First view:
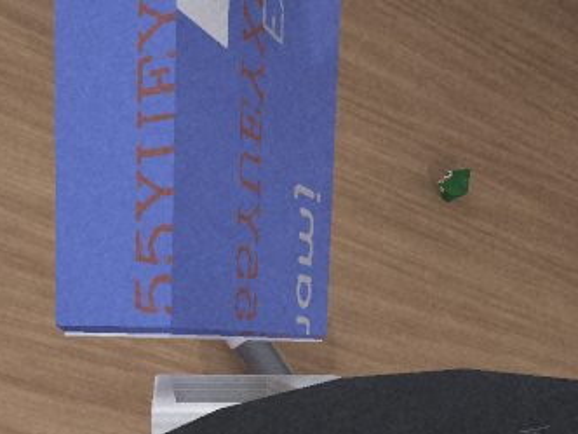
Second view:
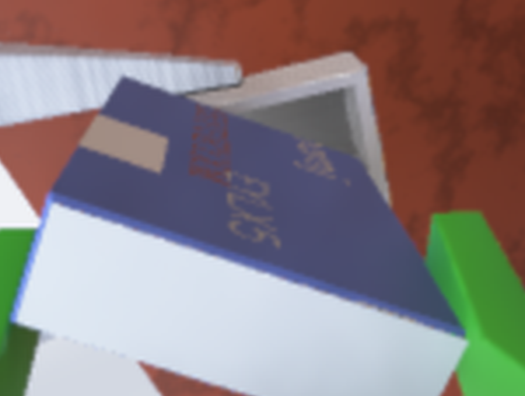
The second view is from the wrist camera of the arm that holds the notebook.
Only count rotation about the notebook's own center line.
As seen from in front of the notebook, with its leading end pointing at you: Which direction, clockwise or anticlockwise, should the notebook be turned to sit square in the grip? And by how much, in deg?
22° clockwise
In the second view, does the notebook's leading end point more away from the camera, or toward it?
away
